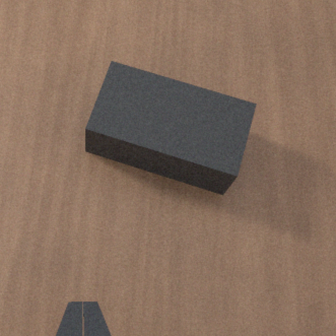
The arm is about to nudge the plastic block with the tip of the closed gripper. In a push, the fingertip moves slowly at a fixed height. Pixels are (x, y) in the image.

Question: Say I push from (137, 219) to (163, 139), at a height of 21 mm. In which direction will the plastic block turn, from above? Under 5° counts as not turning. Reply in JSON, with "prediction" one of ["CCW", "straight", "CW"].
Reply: {"prediction": "straight"}
